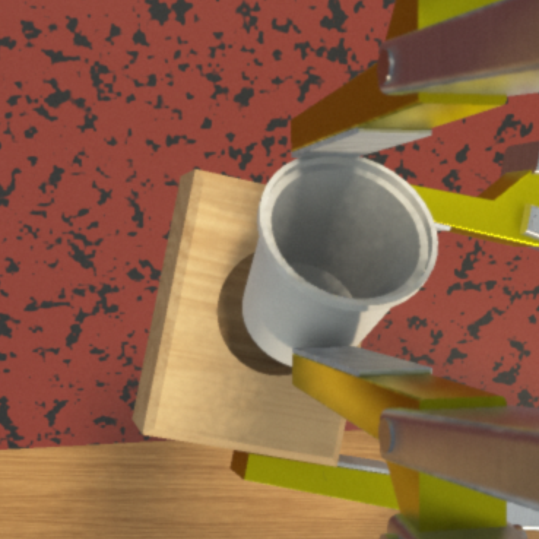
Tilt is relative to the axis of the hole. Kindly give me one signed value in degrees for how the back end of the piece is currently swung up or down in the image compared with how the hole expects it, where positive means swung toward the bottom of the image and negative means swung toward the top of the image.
-33°

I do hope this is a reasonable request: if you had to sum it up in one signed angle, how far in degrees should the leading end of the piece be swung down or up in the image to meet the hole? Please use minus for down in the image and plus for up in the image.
+33°

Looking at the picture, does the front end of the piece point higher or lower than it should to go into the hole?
lower

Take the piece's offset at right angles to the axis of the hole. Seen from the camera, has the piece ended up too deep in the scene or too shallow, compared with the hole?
Too deep

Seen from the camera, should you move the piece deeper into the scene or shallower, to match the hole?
Shallower

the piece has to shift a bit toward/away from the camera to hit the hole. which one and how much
toward, 2.1 mm
